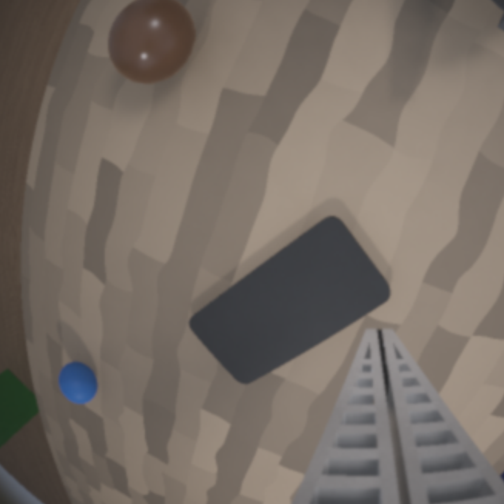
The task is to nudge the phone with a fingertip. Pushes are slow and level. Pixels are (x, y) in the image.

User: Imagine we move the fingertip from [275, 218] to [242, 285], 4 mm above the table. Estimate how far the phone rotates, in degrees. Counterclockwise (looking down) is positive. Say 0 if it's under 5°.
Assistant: 8
